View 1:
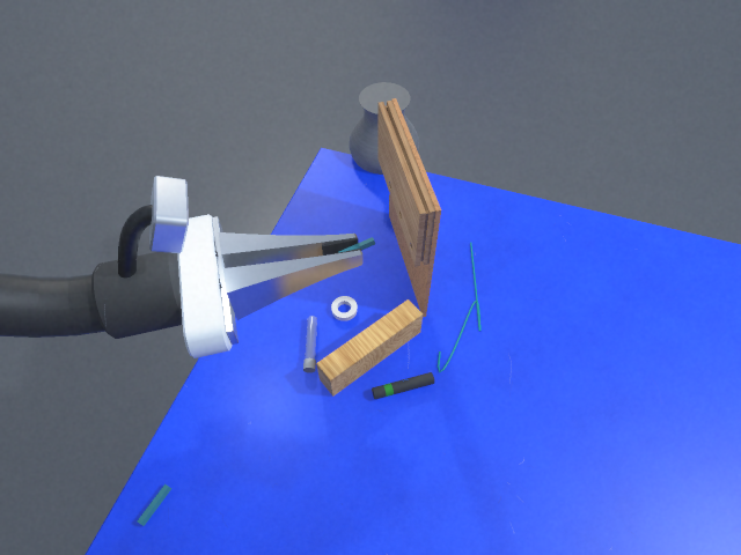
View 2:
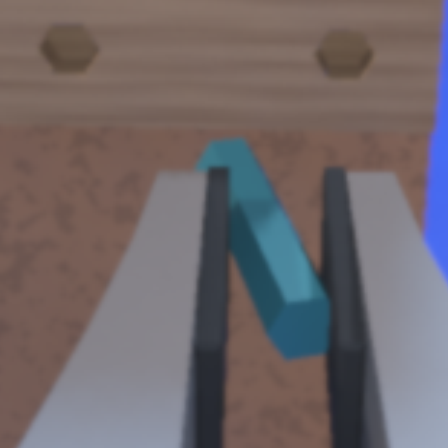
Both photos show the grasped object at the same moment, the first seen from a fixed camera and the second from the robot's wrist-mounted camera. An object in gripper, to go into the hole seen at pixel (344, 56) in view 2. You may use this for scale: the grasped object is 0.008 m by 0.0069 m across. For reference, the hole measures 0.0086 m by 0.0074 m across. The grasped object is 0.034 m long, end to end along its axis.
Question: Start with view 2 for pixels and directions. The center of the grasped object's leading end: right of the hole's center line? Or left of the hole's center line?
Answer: Left
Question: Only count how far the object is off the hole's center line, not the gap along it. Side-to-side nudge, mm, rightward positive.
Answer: 15 mm
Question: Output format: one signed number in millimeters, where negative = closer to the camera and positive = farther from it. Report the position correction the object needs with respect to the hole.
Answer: -1
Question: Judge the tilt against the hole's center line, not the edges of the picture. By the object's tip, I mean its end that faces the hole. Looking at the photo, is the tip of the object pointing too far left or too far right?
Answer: It's pointing too far left.
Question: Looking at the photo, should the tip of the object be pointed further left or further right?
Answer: It should be pointed further right.
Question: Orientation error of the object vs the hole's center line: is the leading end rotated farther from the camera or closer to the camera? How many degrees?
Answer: 0.1° closer
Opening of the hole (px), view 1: (411, 246)
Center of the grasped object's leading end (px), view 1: (373, 240)
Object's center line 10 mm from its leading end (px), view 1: (363, 245)
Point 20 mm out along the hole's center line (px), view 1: (389, 250)
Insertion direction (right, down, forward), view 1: [0.97, -0.19, 0.12]
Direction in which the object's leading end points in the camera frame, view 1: [0.87, -0.40, 0.27]
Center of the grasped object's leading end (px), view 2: (226, 164)
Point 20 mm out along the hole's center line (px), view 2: (348, 119)
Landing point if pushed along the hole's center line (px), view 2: (239, 57)
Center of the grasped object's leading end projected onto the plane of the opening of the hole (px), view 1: (407, 234)
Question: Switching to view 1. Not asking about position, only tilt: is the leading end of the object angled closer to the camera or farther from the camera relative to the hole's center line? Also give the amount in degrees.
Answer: 9.9° farther
